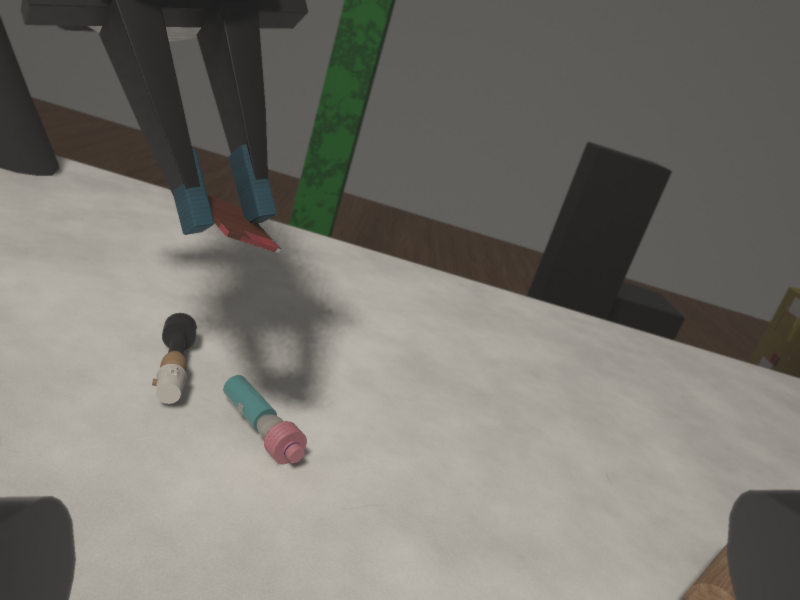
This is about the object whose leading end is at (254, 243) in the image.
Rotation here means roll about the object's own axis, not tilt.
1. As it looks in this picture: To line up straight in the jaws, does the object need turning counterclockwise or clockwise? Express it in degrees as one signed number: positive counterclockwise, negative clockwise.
28
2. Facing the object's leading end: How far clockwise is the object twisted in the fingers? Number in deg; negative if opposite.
28
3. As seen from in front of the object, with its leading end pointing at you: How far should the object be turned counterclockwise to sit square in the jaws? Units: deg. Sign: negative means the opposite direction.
28
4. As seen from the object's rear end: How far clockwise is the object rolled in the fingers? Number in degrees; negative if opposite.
-28
